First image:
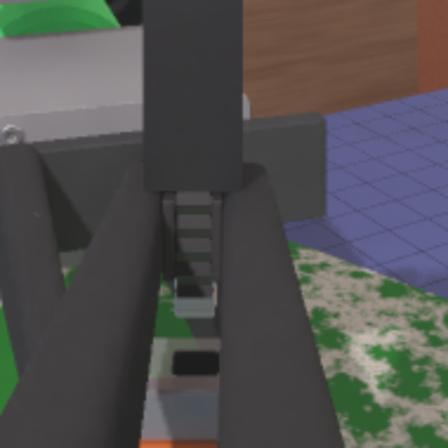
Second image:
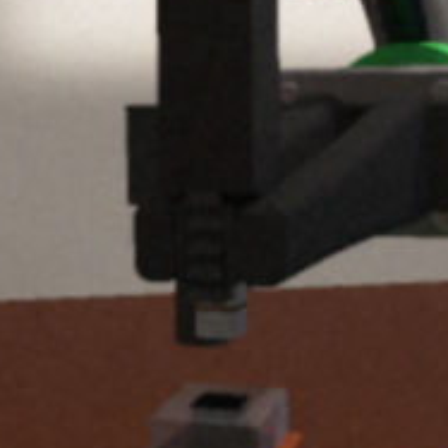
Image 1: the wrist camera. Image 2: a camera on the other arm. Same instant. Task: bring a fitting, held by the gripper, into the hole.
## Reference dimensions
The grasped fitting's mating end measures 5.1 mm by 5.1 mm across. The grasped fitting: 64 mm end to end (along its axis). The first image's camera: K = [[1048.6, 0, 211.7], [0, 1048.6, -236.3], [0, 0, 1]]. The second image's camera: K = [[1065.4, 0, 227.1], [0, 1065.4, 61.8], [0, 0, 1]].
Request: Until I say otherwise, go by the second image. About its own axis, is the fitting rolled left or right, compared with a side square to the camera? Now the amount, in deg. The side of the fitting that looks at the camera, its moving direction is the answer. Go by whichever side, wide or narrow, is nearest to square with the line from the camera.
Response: Can't tell exactly from this view: probably between 36.0° left and 8.0° left. A closer look or another angle would help.
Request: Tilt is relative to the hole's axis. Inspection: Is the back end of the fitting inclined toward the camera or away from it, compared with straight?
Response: The back end is inclined 4.0° away from the camera.
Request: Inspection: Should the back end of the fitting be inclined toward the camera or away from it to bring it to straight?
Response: The back end should be inclined 4.0° toward the camera.
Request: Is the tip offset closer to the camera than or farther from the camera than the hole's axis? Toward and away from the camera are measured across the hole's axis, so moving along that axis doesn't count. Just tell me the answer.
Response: farther
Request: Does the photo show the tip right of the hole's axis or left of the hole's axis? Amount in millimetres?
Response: 0.5 mm right
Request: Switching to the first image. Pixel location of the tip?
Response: (195, 306)
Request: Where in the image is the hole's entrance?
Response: (196, 362)
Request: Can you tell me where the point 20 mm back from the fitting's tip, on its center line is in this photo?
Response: (194, 154)
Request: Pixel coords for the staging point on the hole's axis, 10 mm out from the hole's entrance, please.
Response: (195, 284)
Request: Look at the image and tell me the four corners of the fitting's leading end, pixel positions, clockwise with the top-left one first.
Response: (176, 296), (215, 296), (214, 317), (174, 317)
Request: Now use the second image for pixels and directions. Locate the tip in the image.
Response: (222, 334)
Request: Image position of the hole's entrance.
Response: (220, 401)
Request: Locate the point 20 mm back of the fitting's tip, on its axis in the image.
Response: (220, 174)
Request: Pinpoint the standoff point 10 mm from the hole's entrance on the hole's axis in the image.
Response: (218, 320)
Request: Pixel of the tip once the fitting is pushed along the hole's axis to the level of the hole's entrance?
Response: (223, 396)
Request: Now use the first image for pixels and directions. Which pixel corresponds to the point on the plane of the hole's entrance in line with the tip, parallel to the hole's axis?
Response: (195, 369)
